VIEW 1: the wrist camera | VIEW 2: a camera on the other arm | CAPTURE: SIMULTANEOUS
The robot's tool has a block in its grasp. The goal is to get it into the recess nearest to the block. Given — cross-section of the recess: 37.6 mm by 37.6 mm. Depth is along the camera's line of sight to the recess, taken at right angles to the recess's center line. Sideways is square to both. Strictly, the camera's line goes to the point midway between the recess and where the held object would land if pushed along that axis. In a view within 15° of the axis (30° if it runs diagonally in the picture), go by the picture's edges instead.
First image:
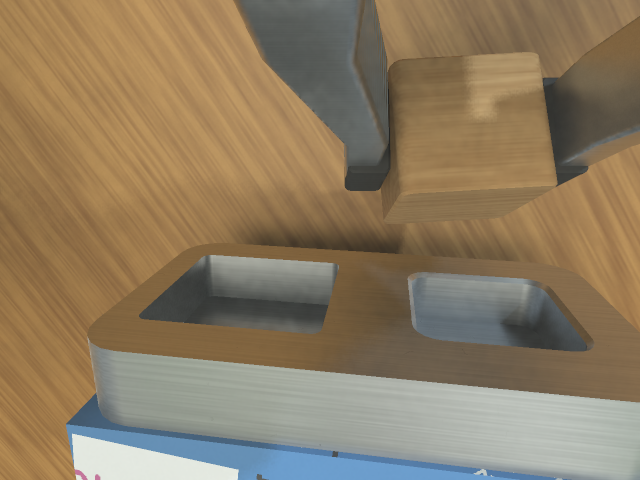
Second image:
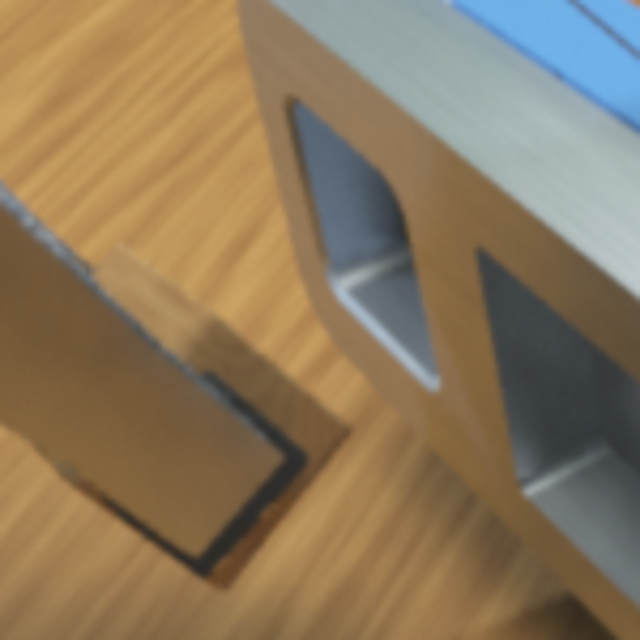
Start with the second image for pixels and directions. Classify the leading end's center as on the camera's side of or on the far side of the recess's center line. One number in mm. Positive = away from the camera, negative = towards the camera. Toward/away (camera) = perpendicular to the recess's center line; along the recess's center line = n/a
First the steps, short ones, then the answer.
The second image: leading end at [234, 333], recess at [359, 241]
The first image: leading end at [459, 207], recess at [488, 305]
Let g be the gap along the axis, d the offset away from the second image's camera, and s the offset downward in the second image
s ≈ 4.8 mm
In the second image it looks 22.0 mm out along the axis: 0.96 g + 0.29 d = 22.0
In the first image it looks -9.5 mm across the axis (right is positive): 0.63 d - 0.78 s = -9.5
Solving: g = 25.7 mm, d = -9.1 mm
Final answer: -9.1
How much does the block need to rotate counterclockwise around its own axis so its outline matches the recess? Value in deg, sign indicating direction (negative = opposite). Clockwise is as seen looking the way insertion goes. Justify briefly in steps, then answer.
Across its leading end, its midline runs from [160, 271] to [304, 392]
Matched to the recess, that would run from [167, 276] to [296, 386]
So it's rolled about 8° counterclockwise
Final answer: -8
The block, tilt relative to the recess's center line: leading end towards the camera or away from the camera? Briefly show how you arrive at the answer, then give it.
If it were straight, the block would be seen about 78° from end-on
It's seen about 88° from end-on
Its tail end leans 88 - 78 = 10° away from the camera, so its leading end points towards the camera
Final answer: Towards
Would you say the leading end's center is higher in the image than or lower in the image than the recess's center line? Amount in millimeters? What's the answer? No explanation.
Lower, 4.8 mm
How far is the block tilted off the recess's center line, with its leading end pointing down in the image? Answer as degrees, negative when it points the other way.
-26
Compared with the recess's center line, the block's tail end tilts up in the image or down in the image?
Down
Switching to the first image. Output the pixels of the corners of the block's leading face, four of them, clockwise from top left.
[405, 194], [559, 185], [500, 218], [384, 224]
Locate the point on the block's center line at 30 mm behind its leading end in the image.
[446, 91]
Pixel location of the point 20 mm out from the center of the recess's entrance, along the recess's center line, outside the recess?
[498, 231]
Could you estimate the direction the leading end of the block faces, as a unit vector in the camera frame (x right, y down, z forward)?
[0.06, 0.98, -0.17]
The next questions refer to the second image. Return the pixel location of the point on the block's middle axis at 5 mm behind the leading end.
[213, 360]
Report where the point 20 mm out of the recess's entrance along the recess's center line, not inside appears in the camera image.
[243, 293]
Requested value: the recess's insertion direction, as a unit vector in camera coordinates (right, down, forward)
[0.82, -0.38, 0.42]
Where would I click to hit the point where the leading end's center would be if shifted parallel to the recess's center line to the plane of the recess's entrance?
[388, 262]
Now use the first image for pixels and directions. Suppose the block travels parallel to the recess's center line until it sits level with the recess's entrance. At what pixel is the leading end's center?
[448, 304]
